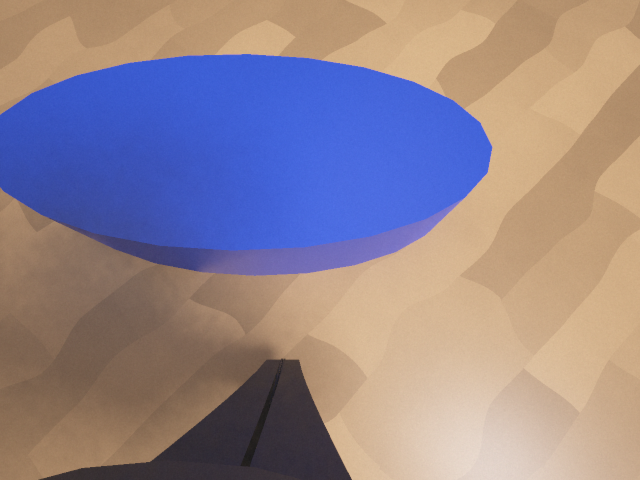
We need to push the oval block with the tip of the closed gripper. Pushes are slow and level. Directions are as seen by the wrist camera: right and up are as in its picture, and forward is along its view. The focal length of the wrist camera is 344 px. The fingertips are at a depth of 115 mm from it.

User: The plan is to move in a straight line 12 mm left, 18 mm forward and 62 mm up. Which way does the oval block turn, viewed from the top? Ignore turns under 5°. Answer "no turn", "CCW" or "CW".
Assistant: no turn
